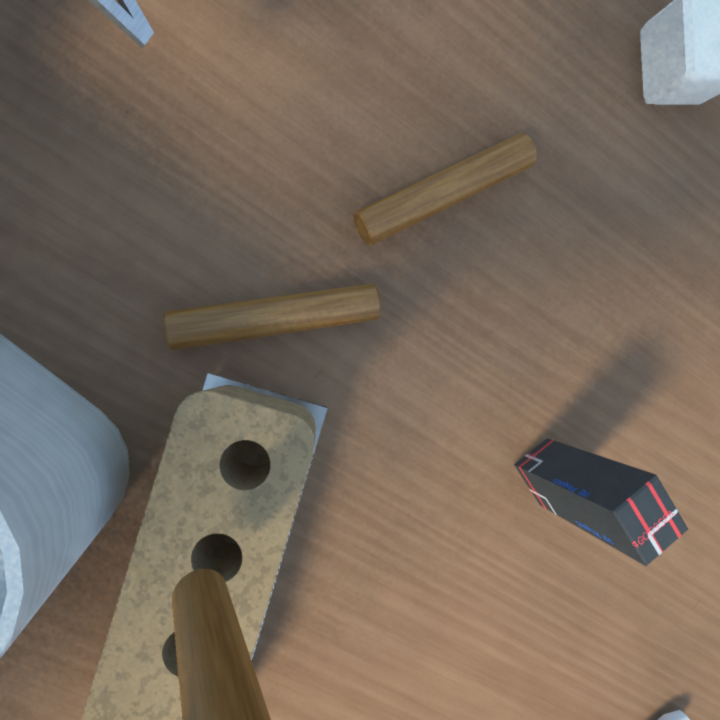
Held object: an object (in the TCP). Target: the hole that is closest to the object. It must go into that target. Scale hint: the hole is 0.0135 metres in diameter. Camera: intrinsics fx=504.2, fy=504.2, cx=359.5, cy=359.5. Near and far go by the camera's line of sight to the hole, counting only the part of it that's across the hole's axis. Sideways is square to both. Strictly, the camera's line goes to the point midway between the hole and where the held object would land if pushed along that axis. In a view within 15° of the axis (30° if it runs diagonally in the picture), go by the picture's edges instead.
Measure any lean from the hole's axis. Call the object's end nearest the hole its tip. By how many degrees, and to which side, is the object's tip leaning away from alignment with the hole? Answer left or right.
17 degrees, left
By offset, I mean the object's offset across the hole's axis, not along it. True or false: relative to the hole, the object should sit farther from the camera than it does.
False
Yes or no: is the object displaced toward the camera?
No
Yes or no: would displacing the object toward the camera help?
Yes
